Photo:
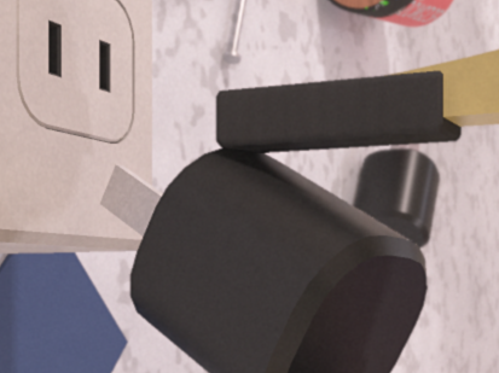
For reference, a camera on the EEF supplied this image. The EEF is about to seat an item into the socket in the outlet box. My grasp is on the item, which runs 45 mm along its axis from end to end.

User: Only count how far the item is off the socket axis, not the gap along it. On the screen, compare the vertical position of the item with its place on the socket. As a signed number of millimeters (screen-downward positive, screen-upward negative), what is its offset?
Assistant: +20.3 mm

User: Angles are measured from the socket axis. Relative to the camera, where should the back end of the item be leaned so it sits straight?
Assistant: Away from the camera

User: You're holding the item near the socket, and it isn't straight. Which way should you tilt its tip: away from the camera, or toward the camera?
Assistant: toward

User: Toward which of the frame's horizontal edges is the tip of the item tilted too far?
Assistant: Toward the top edge

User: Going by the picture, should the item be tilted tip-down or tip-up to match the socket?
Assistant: tip-down
